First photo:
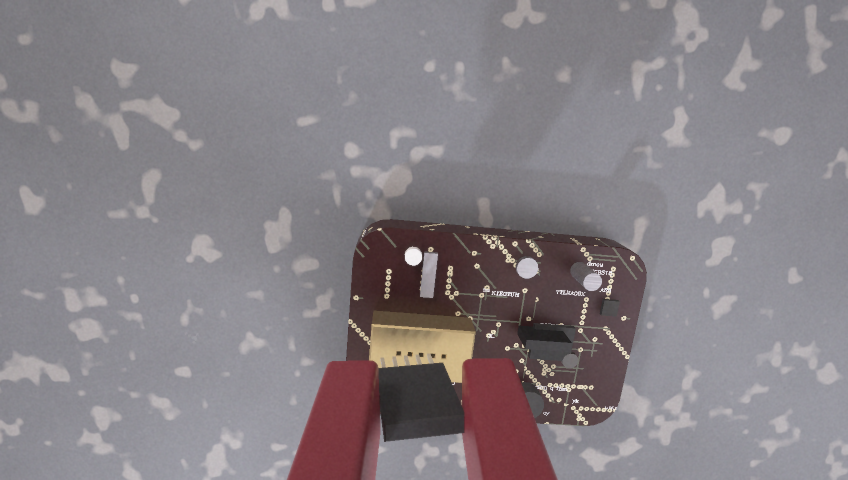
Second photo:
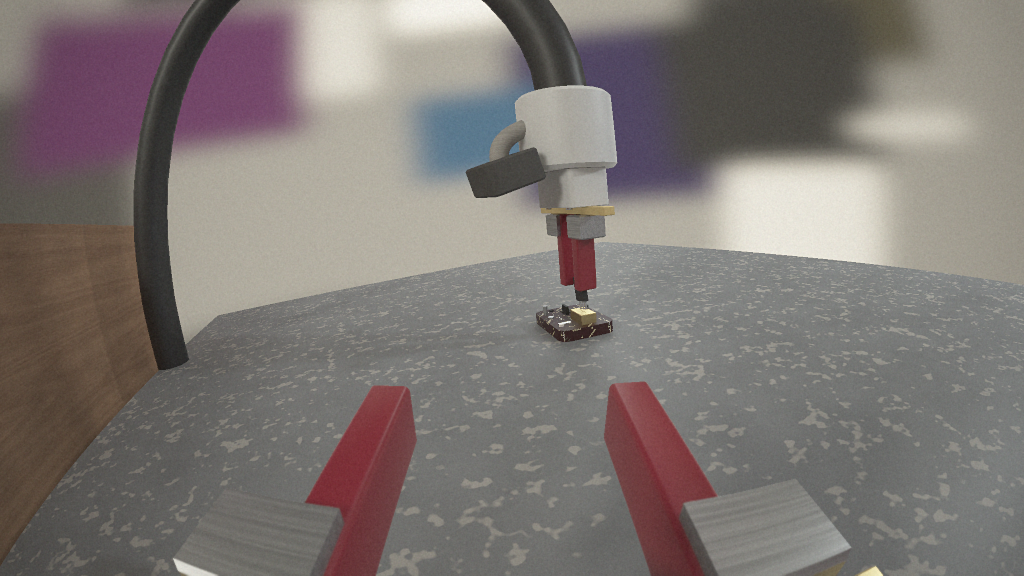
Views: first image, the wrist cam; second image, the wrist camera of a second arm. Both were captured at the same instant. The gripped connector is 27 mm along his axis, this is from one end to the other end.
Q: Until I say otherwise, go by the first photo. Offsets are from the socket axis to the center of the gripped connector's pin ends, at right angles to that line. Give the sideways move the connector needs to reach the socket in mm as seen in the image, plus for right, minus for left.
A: +3.5 mm
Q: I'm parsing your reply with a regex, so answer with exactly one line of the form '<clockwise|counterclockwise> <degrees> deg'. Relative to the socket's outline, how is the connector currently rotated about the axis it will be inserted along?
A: counterclockwise 6 deg
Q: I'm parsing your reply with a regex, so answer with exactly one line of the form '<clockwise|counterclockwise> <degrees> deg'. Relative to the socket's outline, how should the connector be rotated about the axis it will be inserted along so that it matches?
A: clockwise 6 deg
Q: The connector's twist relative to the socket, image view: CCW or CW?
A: CCW
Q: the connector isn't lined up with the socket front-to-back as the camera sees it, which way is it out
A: forward, toward the camera
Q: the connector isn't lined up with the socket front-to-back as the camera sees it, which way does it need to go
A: back, away from the camera
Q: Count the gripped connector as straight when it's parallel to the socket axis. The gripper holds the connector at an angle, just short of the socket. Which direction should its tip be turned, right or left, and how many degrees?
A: Right, 6 degrees
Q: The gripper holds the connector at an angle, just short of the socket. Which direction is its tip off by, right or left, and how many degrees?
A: Left, 6 degrees
